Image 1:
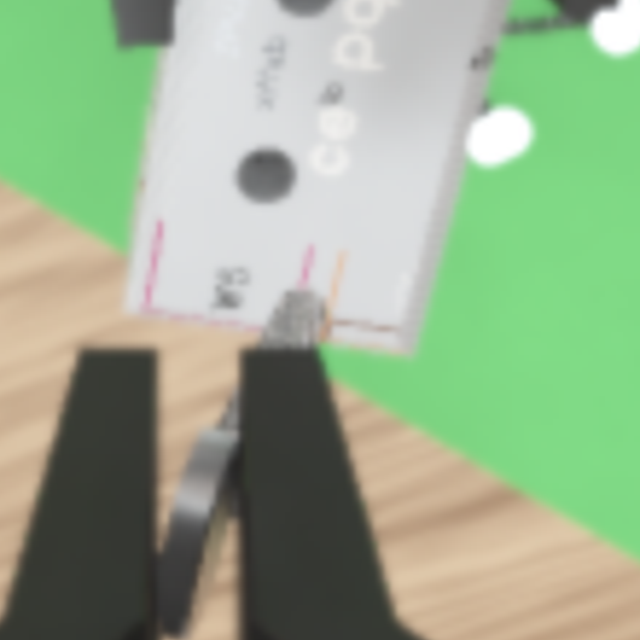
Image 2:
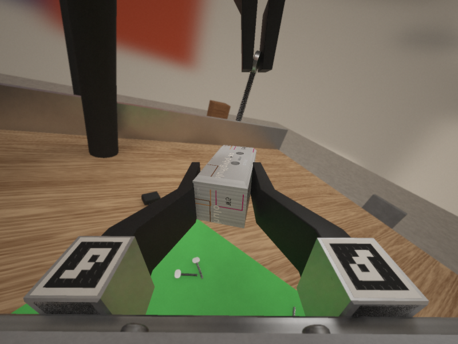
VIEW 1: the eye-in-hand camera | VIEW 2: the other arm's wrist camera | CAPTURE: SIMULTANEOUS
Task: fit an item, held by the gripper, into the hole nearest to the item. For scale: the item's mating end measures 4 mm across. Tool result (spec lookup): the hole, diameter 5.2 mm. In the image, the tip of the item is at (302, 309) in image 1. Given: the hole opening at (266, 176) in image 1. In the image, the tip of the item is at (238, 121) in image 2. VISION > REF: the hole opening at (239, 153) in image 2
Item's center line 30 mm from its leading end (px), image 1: (204, 521)
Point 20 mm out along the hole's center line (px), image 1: (274, 282)
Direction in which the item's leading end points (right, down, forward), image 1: [0.28, -0.48, 0.83]
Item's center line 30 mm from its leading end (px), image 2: (255, 65)
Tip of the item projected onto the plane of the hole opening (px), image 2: (236, 152)
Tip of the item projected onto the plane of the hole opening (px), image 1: (290, 200)
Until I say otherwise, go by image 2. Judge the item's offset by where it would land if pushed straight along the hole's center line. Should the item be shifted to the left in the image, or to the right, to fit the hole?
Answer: It should be shifted to the right.
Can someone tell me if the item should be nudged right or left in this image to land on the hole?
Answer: It should be nudged right.
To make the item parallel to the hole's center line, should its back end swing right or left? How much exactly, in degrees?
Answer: Left, 14°
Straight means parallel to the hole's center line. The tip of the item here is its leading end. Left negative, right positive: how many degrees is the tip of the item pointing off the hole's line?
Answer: -14°
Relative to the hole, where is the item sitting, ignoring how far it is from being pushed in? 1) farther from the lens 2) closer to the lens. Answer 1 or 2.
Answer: 1
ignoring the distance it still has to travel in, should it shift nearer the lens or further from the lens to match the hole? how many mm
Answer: nearer the lens, 2.2 mm
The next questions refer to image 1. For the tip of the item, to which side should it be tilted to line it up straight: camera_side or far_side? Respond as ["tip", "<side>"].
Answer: ["tip", "camera_side"]
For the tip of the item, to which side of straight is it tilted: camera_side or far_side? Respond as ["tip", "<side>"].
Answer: ["tip", "far_side"]
